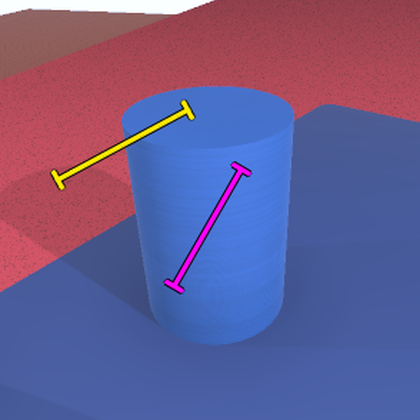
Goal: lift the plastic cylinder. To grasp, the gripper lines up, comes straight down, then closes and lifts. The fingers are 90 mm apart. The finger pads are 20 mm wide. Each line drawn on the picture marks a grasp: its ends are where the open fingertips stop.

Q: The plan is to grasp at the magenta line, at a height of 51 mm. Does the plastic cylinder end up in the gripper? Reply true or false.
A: true
